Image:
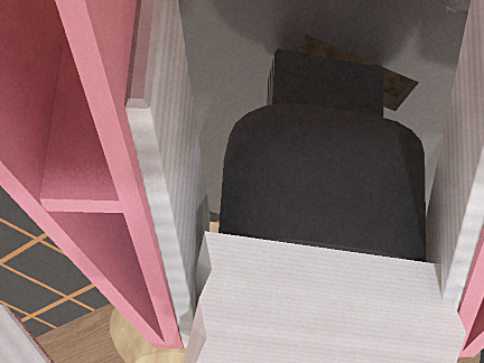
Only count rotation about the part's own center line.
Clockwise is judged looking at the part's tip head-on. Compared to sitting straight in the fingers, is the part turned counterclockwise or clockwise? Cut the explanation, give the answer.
Counterclockwise
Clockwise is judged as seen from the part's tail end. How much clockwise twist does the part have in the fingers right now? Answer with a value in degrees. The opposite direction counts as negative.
12
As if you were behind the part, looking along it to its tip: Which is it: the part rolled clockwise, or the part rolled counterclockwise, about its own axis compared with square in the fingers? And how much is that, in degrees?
12 degrees clockwise
